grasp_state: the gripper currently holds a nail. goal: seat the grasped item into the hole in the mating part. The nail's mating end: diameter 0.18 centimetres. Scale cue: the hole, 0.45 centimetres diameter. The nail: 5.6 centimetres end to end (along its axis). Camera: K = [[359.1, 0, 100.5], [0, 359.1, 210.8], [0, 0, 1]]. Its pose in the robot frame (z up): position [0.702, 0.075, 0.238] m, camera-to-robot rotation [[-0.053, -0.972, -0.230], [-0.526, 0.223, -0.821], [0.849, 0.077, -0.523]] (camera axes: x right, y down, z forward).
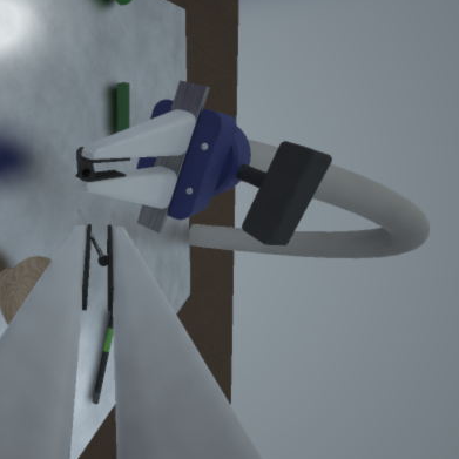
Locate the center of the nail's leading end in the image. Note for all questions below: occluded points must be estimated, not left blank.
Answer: (78, 208)

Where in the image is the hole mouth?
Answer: (86, 173)

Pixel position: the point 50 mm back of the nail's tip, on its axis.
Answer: (100, 253)

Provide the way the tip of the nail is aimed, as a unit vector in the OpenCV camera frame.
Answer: [-0.22, -0.33, 0.92]

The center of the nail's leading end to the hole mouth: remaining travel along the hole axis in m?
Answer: Hard to tell from nearly end-on: probably 0.0000 to 0.0060 m. A side view would help.

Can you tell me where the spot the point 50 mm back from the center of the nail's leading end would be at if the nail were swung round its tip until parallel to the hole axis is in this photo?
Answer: (81, 255)

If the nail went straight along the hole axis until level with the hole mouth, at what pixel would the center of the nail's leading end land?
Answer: (78, 207)

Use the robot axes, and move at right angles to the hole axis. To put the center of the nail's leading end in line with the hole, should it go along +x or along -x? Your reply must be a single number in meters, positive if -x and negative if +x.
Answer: -0.0168

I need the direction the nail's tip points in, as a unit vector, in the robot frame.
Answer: [0.12, -0.72, -0.69]

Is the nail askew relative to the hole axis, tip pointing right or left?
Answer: left

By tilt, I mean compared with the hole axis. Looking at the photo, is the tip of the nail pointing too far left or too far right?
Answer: It's pointing too far left.

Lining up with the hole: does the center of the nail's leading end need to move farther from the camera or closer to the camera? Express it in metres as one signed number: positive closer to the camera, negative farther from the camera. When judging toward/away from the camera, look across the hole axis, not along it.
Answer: 0.0167

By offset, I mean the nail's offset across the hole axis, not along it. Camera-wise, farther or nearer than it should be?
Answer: Farther
